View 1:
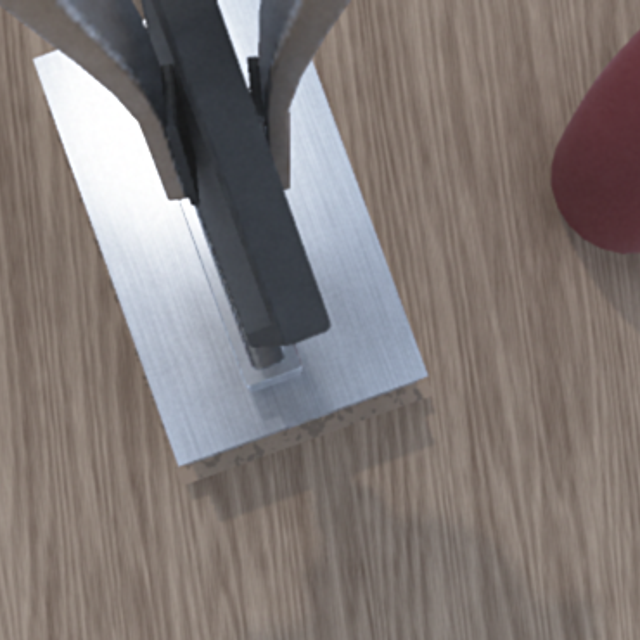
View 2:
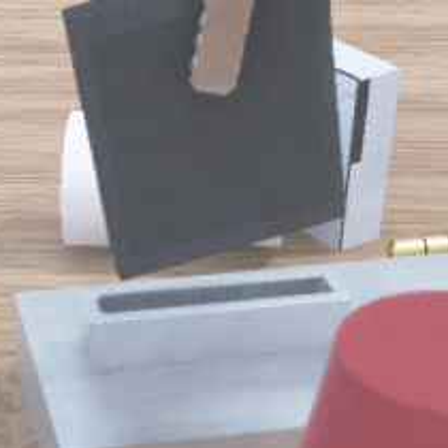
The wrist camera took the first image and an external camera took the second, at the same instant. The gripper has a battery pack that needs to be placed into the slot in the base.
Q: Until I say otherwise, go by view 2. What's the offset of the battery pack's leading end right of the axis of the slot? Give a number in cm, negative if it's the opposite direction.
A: 0.26
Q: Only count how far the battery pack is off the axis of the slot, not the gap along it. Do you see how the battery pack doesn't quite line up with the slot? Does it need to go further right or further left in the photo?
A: It needs to go further left.
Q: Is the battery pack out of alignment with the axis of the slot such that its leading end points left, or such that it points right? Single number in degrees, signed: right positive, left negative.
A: 10
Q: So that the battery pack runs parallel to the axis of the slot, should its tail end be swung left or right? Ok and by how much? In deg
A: right, 10°
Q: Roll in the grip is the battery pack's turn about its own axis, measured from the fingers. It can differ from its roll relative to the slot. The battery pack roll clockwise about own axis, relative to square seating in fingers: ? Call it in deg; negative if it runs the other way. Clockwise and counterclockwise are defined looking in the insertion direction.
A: -15
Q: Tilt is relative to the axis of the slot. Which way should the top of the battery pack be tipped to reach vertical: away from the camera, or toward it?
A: away
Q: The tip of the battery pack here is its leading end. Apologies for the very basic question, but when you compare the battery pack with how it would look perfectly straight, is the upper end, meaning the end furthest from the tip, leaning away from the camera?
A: No
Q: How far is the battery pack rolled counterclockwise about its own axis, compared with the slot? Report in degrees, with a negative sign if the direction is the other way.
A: 1
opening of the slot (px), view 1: (233, 262)
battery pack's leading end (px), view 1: (222, 232)
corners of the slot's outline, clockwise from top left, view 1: (180, 165), (211, 154), (285, 359), (254, 370)
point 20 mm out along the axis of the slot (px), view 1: (223, 230)
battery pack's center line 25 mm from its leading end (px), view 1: (225, 204)
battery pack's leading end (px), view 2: (230, 242)
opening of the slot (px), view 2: (215, 293)
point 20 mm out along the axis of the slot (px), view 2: (219, 210)
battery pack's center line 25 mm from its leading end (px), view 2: (215, 141)
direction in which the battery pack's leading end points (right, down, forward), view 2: [0.21, 0.72, 0.67]
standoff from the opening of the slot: 1.21 cm
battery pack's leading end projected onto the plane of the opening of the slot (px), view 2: (226, 292)
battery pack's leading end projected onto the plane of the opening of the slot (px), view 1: (228, 251)
